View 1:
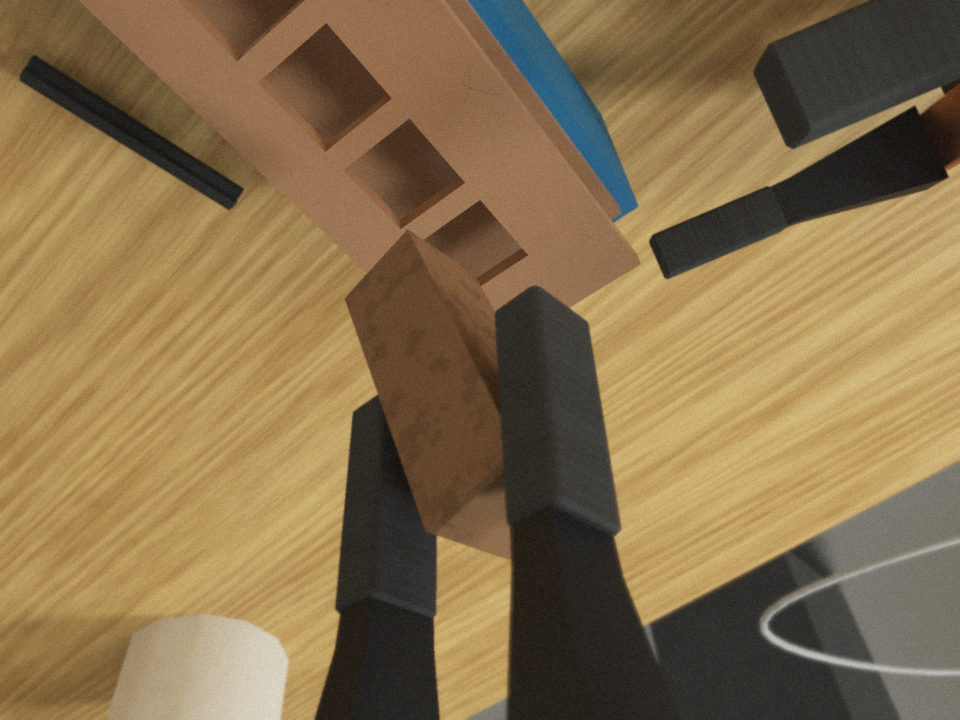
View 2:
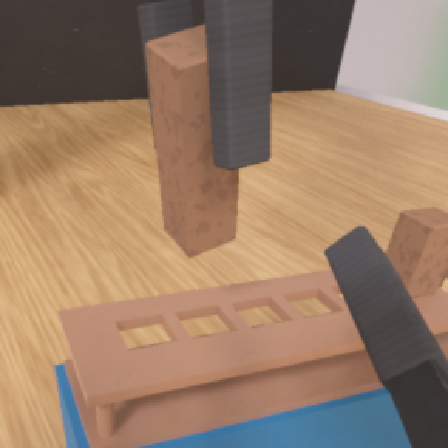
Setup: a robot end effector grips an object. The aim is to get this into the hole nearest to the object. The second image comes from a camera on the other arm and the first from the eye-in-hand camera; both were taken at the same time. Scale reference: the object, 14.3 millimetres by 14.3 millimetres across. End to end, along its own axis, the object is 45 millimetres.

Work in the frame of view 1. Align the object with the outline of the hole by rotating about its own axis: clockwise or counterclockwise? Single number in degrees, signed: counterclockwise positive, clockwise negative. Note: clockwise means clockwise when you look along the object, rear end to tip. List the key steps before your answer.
Across its tip, its midline runs from (381,313) to (438,253)
Matched to the hole, that would run from (378,311) to (441,256)
So it's rolled about 7° counterclockwise
Final answer: -7

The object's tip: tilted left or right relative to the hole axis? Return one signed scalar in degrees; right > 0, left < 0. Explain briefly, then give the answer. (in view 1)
Tip at (409,283)
30 mm back along its center line: (472,420)
If it were straight, that would be at (405,423)
The difference has a component of 67.3 px right
At about 8.06 px/mm, that's 67.3 / 8.06 = 8.3 mm
Its rear end leans asin(8.3 / 30) = 16° that way, so its tip points left
Final answer: -16

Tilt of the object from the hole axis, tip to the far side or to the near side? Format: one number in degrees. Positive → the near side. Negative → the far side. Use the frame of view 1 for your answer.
+1

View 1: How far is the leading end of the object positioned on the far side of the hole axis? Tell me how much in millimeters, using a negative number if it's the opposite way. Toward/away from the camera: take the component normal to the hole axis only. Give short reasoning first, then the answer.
View 1: tip at (409,283), hole at (404,176)
View 2: tip at (199,235), hole at (205,321)
Let g be the gap along the axis, d the offset away from view 1's camera, and s the offset to the right in view 1
s ≈ 1.5 mm
In view 1 it looks 15.8 mm out along the axis: 0.46 g + 0.89 d - 0.01 s = 15.8
In view 2 it looks 22.6 mm out along the axis: 0.84 g + 0.15 d - 0.52 s = 22.6
Solving: g = 27.2 mm, d = 3.7 mm
Final answer: +3.7

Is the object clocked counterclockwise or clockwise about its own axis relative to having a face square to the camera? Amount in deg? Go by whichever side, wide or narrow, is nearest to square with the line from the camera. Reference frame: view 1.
Counterclockwise, 28 degrees

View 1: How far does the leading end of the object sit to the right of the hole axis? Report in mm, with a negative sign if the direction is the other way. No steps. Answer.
+1.5

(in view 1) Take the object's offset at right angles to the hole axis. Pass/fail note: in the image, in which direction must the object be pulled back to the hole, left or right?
Left
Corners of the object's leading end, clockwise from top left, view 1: (406,231), (467,273), (412,330), (349,295)
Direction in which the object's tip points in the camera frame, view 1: [-0.33, -0.64, 0.70]
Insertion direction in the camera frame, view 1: [-0.06, -0.64, 0.76]
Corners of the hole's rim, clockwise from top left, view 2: (174,312), (217,305), (238,330), (192,338)
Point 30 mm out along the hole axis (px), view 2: (215,226)
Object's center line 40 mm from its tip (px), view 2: (194,71)
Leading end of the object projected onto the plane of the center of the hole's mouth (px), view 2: (192,320)
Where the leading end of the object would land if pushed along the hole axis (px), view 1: (412,196)

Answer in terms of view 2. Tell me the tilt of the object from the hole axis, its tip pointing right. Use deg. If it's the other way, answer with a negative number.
+5

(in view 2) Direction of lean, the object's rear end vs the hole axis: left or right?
Left
